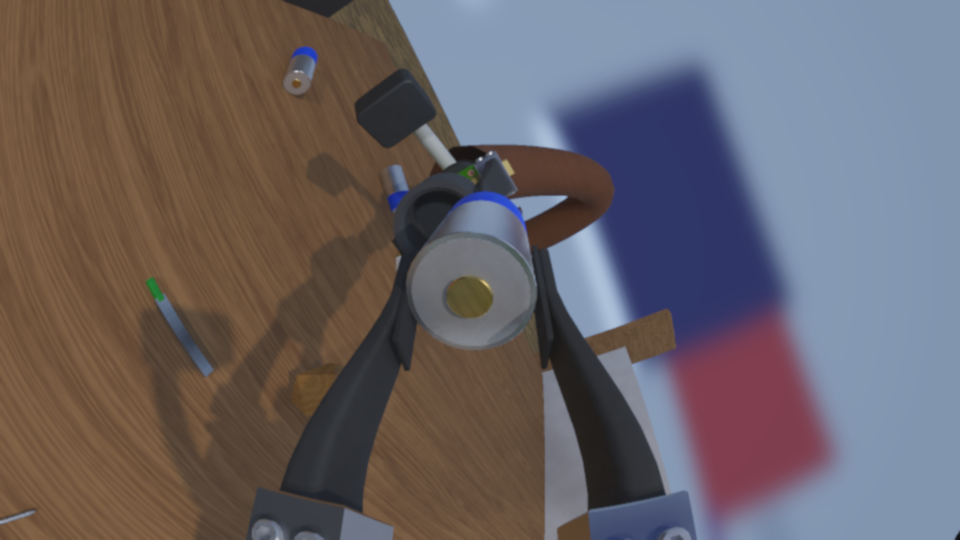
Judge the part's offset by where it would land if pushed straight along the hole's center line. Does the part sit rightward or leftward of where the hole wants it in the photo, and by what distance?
Rightward, 21.7 mm
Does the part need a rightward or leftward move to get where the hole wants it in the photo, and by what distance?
Leftward, 21.7 mm
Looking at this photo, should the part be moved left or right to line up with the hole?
It should be moved left.
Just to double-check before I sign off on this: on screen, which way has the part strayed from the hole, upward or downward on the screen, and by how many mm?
Upward, 2.7 mm
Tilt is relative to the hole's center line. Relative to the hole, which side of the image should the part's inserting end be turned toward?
Left
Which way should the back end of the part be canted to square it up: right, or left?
It should be canted right.
